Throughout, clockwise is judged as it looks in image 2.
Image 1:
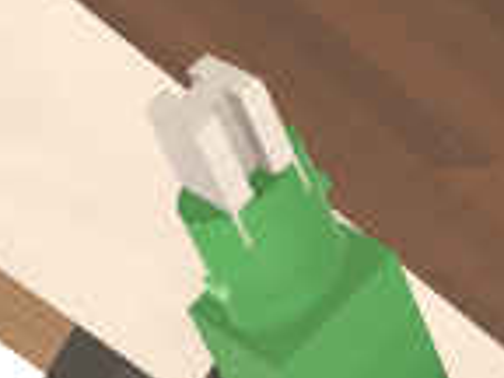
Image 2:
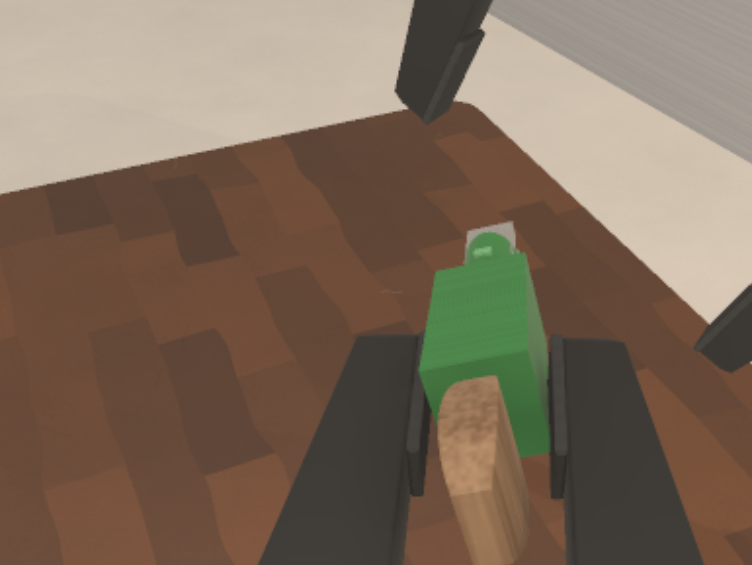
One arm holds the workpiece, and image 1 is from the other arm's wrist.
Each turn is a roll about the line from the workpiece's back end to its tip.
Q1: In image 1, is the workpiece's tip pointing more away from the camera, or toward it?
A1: Toward
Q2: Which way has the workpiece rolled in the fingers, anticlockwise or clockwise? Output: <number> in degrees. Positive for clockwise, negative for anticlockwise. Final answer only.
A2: -14.2
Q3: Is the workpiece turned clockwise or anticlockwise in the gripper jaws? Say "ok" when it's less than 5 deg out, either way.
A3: Anticlockwise
